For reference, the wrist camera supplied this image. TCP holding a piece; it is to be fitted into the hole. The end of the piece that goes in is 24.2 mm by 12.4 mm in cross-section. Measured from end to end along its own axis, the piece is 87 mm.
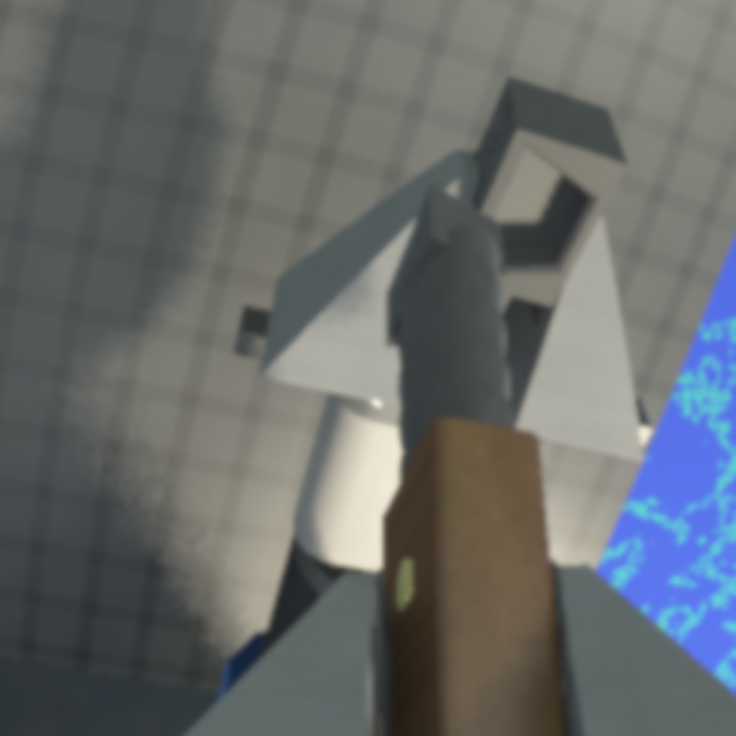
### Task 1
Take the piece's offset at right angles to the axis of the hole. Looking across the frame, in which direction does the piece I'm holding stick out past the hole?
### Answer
To the left.

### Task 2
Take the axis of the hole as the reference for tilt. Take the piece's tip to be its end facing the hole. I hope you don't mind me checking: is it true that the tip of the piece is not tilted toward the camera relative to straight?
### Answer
No

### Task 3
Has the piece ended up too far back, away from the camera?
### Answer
No
